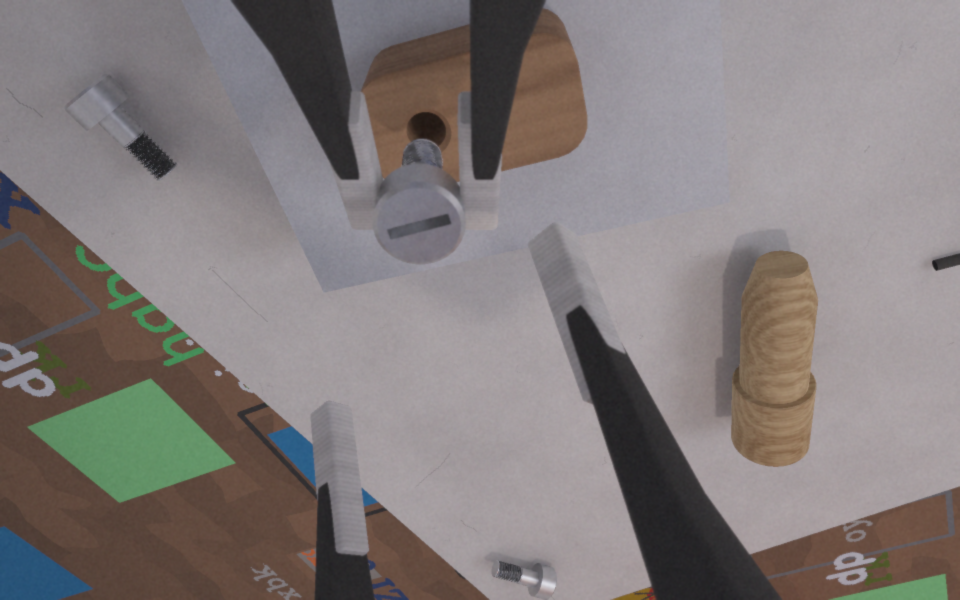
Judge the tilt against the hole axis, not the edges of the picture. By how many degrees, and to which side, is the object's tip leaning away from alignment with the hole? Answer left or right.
2 degrees, left

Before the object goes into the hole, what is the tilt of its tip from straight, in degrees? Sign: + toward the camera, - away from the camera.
-3°
